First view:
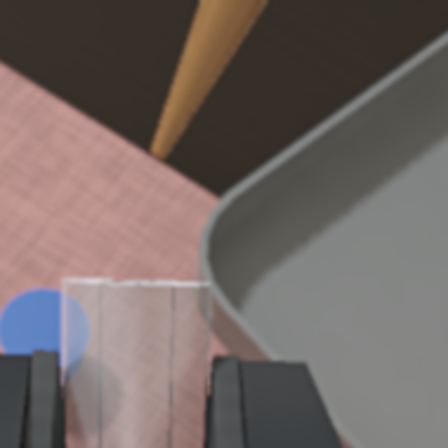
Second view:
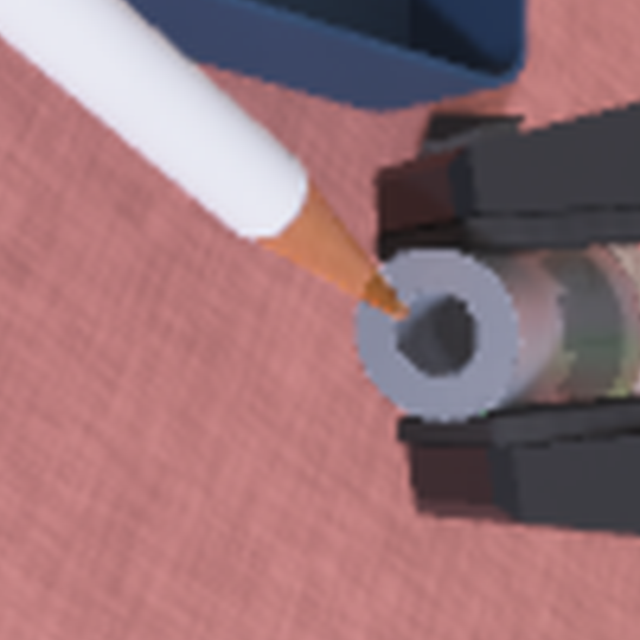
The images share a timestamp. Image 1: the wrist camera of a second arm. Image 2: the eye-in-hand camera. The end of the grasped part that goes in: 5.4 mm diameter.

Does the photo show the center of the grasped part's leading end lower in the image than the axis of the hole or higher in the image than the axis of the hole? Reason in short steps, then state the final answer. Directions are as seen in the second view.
Tip at x=401, y=313, hole at x=436, y=333
Gap along the axis ≈ 9.7 mm
Pushed straight in, it lands at x=428, y=313
Its miss has a component of 20.1 px toward the top of the picture
Scale that way ≈ 14.19 px/mm
Offset = 20.1 / 14.19 = 1.4 mm
So: Higher
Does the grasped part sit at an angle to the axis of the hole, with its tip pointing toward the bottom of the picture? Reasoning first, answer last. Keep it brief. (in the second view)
Tip at x=401, y=313
30 mm back along its center line: x=166, y=108
If it were straight, that would be at x=292, y=314
The difference has a component of 211.3 px toward the top of the picture
At about 17.67 px/mm, that's 211.3 / 17.67 = 12.0 mm
Its rear end leans asin(12.0 / 30) = 24° that way, so its tip points toward the bottom of the picture
So: Yes
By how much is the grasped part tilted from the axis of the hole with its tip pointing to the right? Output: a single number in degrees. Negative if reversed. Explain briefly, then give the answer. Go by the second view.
Tip at x=401, y=313
30 mm back along its center line: x=166, y=108
If it were straight, that would be at x=292, y=314
The difference has a component of 138.3 px to the left
At about 16.51 px/mm, that's 138.3 / 16.51 = 8.4 mm
Its rear end leans asin(8.4 / 30) = 16° that way, so its tip points to the right
So: 16
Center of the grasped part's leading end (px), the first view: x=157, y=156
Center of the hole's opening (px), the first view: x=137, y=282
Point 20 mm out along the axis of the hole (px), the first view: x=141, y=6
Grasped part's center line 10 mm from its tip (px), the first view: x=212, y=42
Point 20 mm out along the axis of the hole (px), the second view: x=377, y=336
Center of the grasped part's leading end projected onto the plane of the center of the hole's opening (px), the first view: x=155, y=283
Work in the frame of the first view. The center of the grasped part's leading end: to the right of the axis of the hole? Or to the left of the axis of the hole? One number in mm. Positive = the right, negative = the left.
1.4
